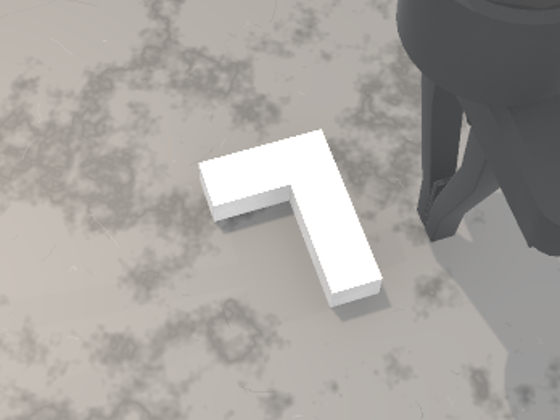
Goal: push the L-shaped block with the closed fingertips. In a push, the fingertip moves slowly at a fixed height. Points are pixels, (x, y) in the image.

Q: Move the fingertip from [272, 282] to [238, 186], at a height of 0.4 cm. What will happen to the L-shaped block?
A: It slides, and turns clockwise by about 25° (seen from above).

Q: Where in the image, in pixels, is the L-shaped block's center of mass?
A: [299, 205]

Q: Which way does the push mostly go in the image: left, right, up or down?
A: up
